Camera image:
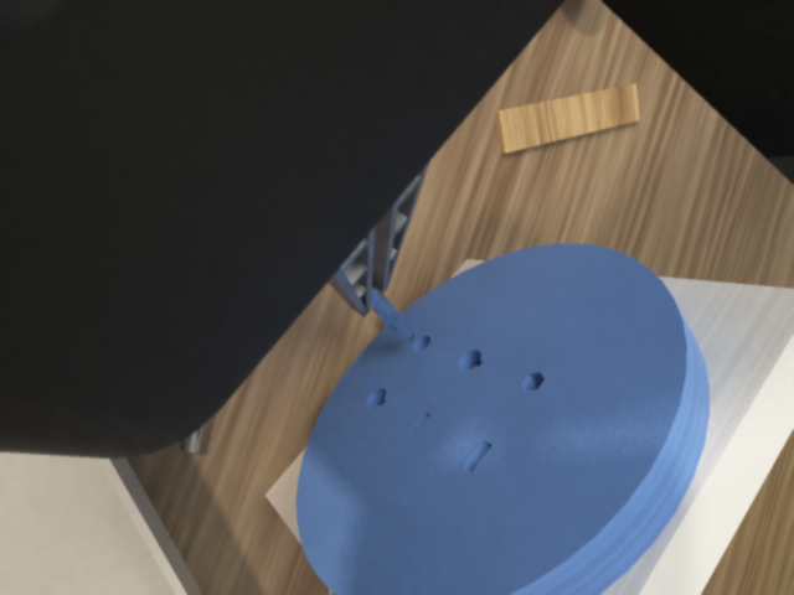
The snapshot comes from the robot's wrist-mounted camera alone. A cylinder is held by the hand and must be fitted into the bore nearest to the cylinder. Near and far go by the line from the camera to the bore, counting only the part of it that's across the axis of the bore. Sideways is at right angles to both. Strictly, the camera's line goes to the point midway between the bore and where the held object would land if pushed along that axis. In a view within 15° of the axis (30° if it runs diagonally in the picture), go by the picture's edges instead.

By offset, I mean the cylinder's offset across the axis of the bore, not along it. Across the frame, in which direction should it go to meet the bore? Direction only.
right
